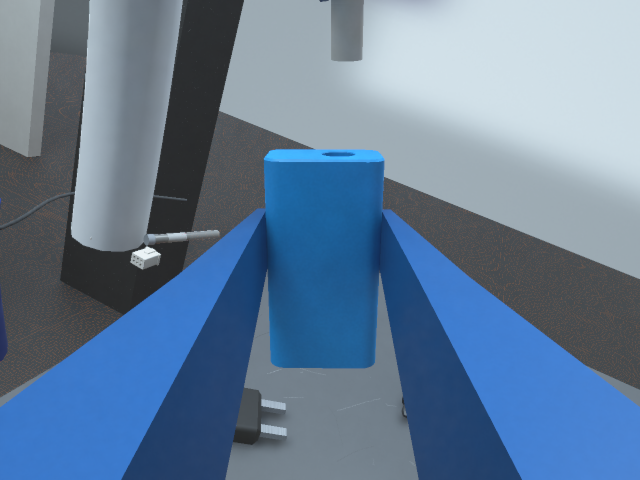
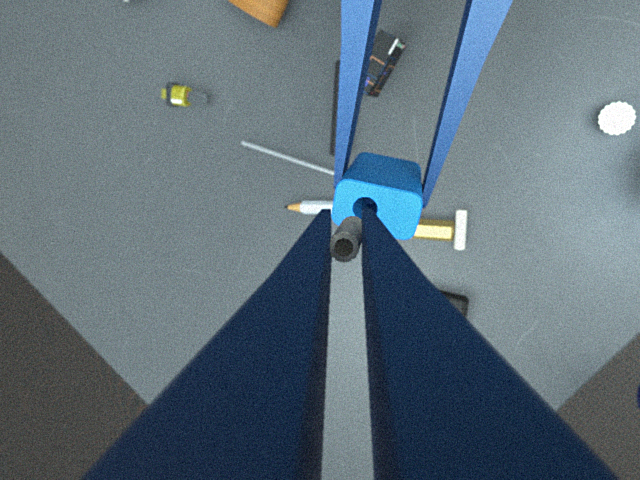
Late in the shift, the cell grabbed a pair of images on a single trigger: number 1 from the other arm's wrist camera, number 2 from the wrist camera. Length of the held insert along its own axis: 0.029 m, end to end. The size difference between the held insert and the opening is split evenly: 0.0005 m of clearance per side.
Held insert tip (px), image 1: (346, 59)
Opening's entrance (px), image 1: (338, 153)
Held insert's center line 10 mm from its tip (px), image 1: (347, 15)
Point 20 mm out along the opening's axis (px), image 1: (339, 73)
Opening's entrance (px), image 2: (365, 209)
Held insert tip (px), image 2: (352, 228)
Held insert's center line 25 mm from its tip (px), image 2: (345, 244)
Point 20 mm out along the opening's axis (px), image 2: (358, 226)
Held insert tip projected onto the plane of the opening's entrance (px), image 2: (360, 208)
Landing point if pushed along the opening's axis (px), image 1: (344, 153)
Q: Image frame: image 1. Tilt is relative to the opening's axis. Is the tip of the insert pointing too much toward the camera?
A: No
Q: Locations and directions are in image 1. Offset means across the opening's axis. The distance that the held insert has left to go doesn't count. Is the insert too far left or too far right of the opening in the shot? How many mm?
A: Right, 2 mm
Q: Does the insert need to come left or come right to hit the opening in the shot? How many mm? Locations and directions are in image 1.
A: Left, 2 mm
